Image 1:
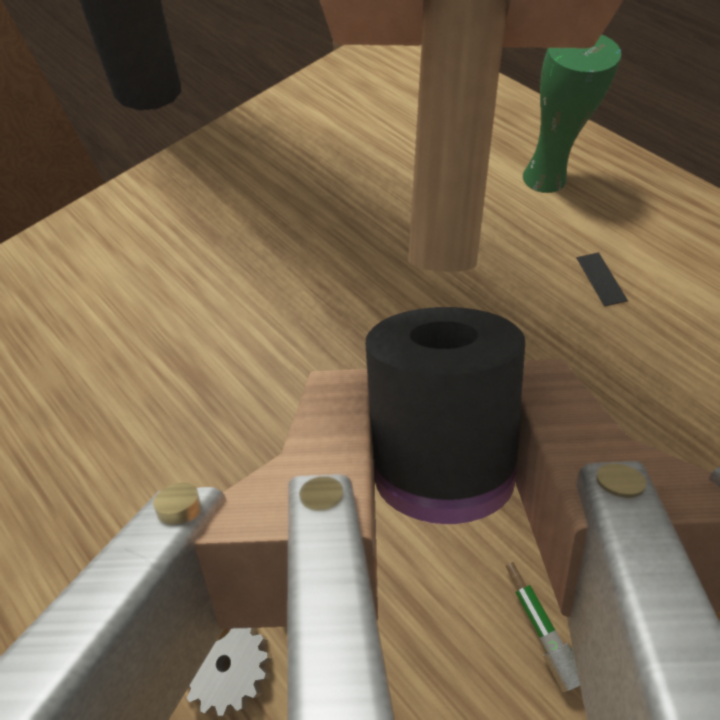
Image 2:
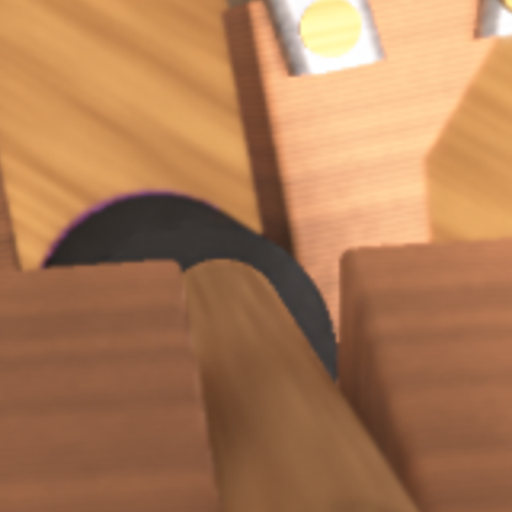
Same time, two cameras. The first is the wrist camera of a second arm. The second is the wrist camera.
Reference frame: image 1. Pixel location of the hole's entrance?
(443, 334)
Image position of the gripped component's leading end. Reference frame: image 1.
(442, 261)
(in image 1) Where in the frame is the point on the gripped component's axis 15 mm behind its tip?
(455, 113)
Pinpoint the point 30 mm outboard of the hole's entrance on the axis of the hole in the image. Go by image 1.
(444, 71)
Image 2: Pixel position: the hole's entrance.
(195, 366)
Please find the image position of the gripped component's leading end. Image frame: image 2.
(221, 318)
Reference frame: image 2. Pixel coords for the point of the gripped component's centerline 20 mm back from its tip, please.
(255, 396)
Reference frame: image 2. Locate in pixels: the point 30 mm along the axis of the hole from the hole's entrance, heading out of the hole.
(285, 481)
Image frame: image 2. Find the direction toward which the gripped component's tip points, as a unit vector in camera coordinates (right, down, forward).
[0.02, -0.17, 0.99]
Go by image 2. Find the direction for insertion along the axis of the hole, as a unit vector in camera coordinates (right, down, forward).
[-0.07, -0.14, 0.99]
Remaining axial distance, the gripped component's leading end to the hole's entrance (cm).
1.12 cm
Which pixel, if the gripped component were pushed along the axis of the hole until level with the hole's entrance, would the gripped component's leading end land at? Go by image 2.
(193, 290)
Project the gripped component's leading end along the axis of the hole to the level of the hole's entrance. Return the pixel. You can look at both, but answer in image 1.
(442, 352)
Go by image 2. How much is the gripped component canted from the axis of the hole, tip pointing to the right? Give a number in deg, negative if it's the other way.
4.8
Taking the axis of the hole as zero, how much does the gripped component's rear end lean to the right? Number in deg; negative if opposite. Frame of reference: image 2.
-4.8
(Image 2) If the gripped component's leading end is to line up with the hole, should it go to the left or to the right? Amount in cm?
0.02 cm right
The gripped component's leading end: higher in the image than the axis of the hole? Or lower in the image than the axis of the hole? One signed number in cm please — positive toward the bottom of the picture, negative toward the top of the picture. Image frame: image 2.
-0.53
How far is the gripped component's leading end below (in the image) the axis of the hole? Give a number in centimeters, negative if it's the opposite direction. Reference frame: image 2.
-0.53
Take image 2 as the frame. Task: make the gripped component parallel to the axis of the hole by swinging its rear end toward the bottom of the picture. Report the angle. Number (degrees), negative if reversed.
-1.5
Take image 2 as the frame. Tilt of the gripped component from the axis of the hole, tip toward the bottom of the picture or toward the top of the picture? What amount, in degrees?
1.5 deg up
